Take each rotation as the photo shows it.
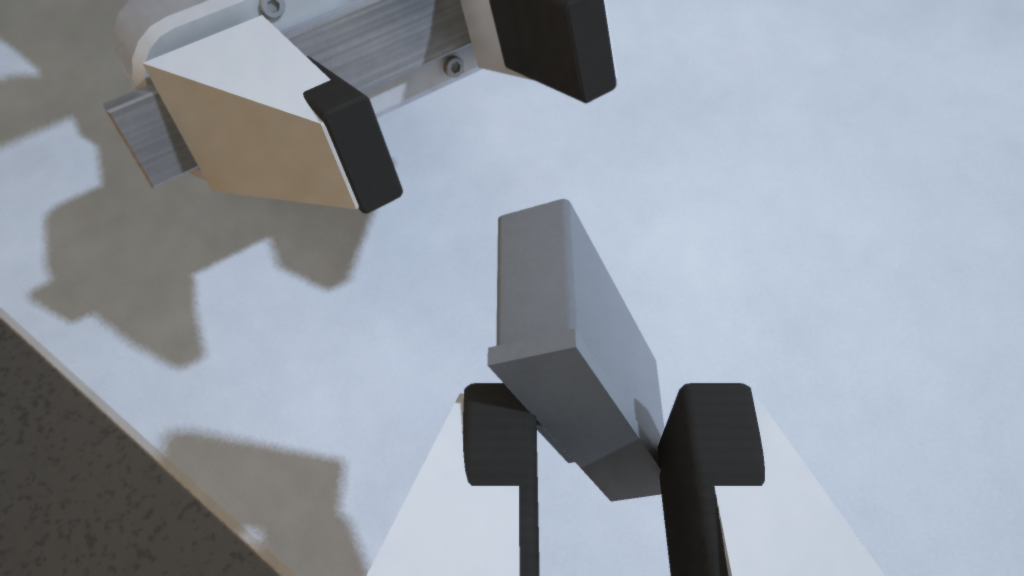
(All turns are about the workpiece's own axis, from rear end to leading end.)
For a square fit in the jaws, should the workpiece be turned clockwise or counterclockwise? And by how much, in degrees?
Clockwise, 23 degrees
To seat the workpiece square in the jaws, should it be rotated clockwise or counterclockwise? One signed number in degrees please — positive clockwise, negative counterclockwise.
+23
